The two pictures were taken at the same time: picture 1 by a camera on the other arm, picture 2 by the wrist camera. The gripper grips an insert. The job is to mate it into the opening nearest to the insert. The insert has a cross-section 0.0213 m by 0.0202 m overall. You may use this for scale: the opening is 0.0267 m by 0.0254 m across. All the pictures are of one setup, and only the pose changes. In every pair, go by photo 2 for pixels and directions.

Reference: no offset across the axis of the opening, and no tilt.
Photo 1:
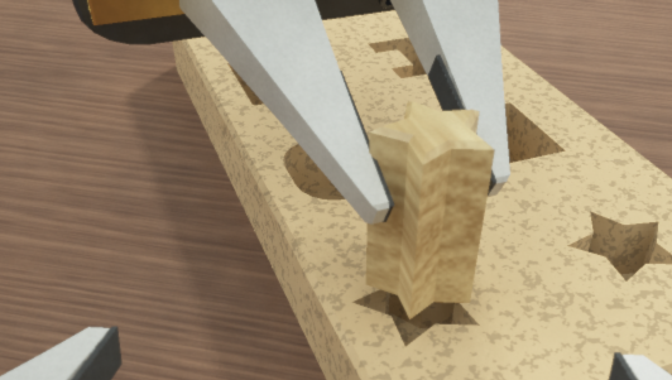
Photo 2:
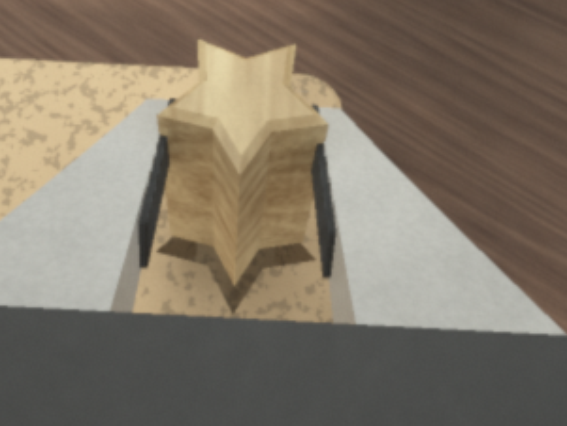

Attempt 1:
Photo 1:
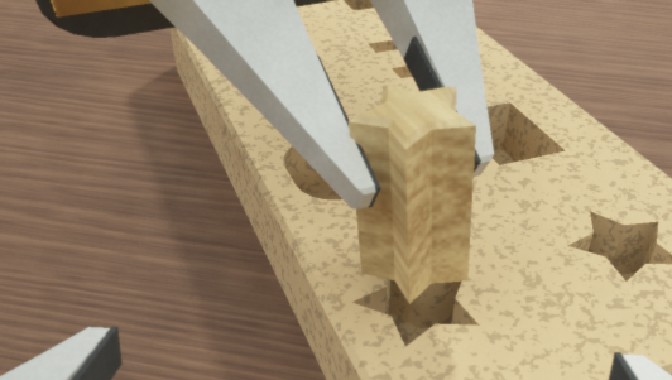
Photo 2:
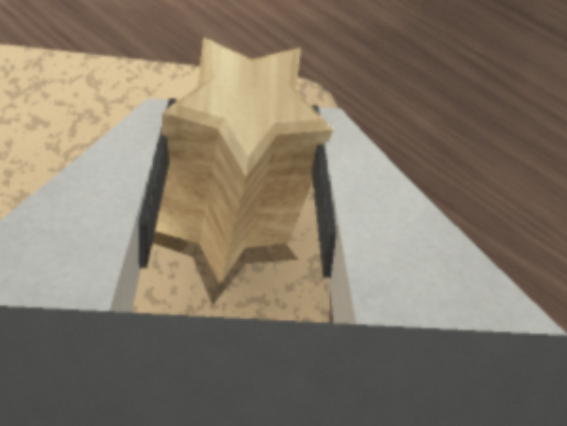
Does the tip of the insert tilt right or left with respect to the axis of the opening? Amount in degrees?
5° left

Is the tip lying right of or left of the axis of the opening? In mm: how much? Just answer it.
0.1 mm left

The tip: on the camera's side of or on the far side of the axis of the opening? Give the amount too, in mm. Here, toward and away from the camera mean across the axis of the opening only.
2.0 mm to the camera's side

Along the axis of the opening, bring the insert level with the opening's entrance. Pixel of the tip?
[223, 237]

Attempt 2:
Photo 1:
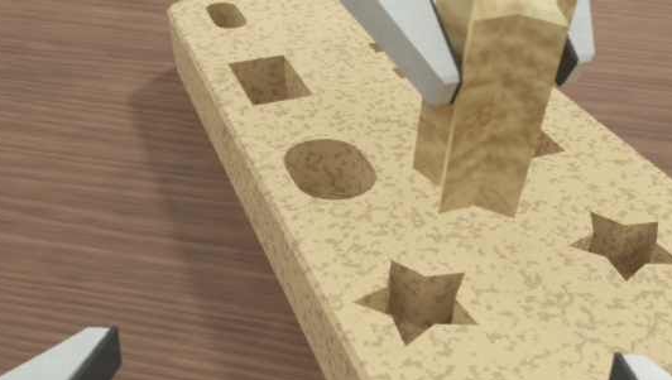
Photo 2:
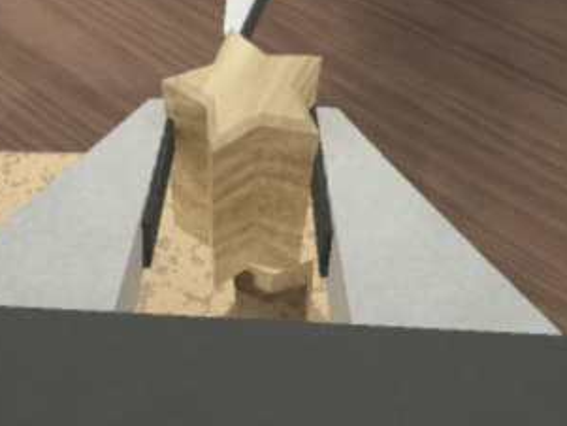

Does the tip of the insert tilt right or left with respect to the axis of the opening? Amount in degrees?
1° right

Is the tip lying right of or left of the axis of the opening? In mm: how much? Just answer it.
7.1 mm left

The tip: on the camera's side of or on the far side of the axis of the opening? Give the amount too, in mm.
2.4 mm to the far side

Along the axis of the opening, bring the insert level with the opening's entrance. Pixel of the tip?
[238, 296]
